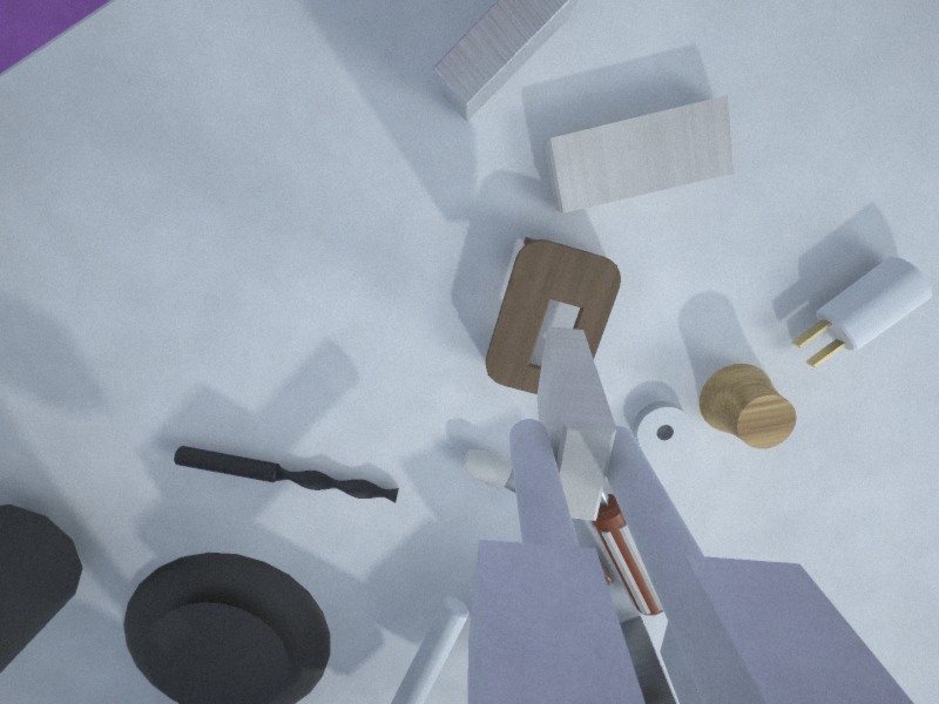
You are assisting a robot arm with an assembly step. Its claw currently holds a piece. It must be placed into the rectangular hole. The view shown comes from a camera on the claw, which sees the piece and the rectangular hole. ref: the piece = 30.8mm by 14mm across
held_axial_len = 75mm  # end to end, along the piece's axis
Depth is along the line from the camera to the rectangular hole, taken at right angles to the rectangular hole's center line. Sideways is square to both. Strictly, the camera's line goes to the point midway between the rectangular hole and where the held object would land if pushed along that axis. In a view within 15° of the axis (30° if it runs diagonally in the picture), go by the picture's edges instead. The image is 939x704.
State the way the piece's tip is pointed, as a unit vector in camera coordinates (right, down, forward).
[0.07, -0.39, 0.92]
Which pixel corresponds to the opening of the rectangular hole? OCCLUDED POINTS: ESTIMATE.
[555, 336]
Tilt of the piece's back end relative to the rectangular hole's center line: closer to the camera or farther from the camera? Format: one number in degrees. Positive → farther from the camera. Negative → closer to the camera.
+3
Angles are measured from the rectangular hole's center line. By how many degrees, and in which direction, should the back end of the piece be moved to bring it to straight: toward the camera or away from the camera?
3°, toward the camera
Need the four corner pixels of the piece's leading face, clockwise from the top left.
[549, 328], [579, 331], [568, 395], [539, 392]
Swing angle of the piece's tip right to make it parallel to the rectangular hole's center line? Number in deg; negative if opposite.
-7
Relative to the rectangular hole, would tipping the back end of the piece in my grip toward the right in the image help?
Yes
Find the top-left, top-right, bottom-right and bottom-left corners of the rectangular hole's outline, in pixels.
[550, 299], [581, 308], [559, 372], [529, 364]
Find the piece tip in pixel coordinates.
[559, 362]
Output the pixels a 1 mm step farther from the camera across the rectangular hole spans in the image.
2.1
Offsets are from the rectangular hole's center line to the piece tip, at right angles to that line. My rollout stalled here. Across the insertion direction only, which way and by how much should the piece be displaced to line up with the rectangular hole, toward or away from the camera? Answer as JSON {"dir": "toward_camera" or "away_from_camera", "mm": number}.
{"dir": "toward_camera", "mm": 2}
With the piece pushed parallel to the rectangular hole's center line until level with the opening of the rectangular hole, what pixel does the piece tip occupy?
[549, 344]
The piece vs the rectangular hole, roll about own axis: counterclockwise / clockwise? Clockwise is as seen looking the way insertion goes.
counterclockwise
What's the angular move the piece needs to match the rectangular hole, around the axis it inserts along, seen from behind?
11 degrees clockwise
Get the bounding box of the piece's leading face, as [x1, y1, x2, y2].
[539, 328, 579, 395]
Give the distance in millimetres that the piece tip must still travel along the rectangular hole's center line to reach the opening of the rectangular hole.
27 mm
